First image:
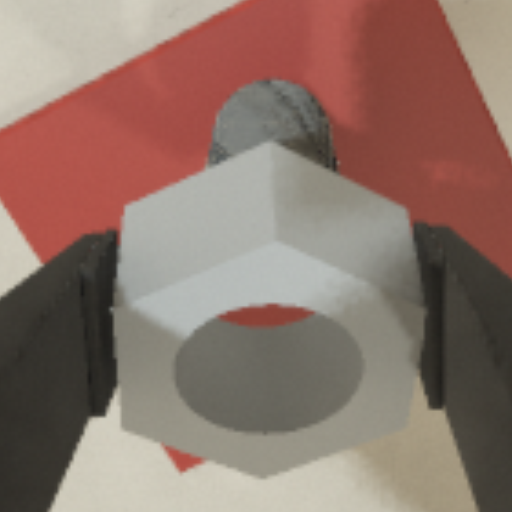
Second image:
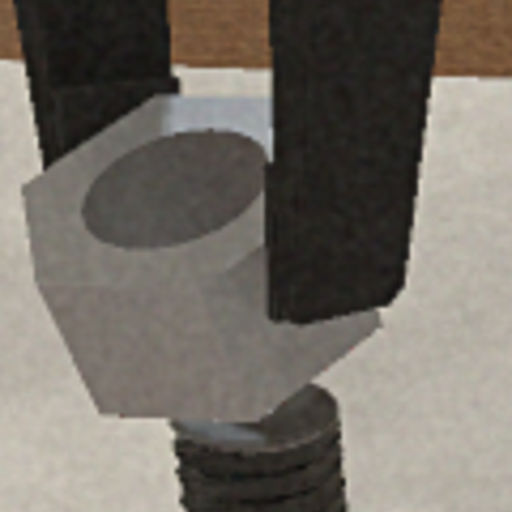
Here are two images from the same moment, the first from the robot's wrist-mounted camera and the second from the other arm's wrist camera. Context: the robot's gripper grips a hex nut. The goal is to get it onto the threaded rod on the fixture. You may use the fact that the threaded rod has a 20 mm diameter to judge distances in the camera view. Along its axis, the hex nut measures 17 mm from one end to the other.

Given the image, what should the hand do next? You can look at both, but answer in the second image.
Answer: Tilt the hex nut's tail end 14° right and 13° to the far side, pivoting on its leading end. Shift the hex nut 1.6 mm right. Then push it straight on.
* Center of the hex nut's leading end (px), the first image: (264, 266)
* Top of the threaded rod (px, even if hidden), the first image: (270, 226)
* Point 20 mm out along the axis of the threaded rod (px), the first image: (268, 289)
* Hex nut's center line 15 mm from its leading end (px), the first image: (268, 359)
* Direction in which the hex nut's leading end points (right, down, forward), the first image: [-0.05, -0.63, 0.77]
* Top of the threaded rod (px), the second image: (254, 405)
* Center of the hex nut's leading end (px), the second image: (230, 323)
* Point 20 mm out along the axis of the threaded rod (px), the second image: (235, 228)
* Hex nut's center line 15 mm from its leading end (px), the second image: (182, 204)
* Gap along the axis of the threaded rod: 9.8 mm
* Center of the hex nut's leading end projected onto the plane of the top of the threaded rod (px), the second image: (239, 407)
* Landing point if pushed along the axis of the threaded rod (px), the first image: (265, 237)
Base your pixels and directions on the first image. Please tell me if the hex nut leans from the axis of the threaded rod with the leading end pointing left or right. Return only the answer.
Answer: Left
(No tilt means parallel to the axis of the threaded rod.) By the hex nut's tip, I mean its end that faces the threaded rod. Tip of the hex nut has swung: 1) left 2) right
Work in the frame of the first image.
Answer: 1
